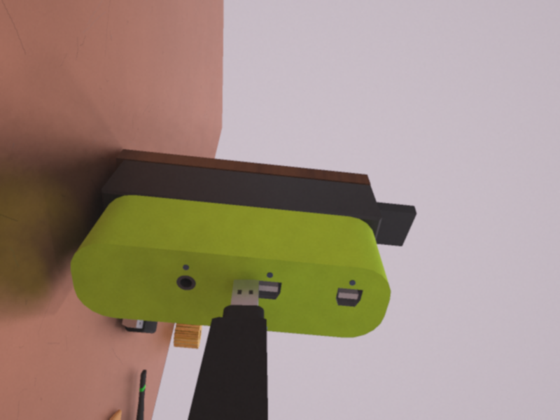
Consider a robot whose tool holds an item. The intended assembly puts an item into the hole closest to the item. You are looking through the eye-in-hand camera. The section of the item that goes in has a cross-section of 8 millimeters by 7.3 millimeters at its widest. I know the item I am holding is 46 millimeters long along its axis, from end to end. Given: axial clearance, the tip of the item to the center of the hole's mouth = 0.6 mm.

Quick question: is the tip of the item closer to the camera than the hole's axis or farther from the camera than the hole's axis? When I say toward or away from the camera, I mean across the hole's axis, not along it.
closer
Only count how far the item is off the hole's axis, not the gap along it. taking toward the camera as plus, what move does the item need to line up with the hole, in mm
-1.1 mm
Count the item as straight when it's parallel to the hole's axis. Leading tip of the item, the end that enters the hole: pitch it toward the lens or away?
Away
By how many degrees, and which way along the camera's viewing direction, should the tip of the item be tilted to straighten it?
4° away from the camera
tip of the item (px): (246, 287)
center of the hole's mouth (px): (268, 290)
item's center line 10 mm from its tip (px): (244, 310)
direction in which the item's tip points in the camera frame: [0.00, -0.57, 0.82]
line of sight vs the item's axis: 45°
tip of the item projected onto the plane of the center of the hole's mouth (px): (246, 286)
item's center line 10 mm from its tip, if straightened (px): (244, 309)
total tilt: 4°
